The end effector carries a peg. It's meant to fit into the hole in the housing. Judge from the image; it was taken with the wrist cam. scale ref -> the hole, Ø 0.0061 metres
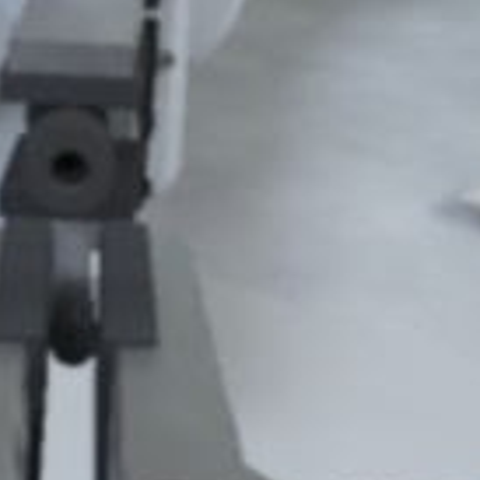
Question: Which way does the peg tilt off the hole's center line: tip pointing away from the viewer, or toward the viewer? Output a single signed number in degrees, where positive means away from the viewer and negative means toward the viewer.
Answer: 1
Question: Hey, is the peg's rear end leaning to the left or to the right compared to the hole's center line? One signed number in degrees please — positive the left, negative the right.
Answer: 0
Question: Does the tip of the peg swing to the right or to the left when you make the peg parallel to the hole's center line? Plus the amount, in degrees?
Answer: 0°
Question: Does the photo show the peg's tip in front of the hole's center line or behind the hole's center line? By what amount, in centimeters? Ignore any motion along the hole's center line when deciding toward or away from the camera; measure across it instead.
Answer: 0.4 cm behind
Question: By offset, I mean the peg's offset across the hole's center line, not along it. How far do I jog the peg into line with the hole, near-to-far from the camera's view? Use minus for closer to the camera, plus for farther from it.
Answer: -4 mm
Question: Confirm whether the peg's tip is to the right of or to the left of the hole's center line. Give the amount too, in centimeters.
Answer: 0.0 cm
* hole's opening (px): (69, 170)
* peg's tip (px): (70, 249)
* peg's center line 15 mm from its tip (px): (71, 294)
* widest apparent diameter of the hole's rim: 39 px
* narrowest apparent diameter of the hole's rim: 36 px
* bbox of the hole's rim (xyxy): [50, 152, 88, 188]
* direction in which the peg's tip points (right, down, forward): [-0.02, -0.29, 0.96]
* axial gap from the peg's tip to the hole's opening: 2.2 cm
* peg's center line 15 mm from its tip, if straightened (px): (71, 296)
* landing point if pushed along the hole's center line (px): (68, 192)
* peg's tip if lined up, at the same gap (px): (70, 225)
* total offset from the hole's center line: 0.4 cm
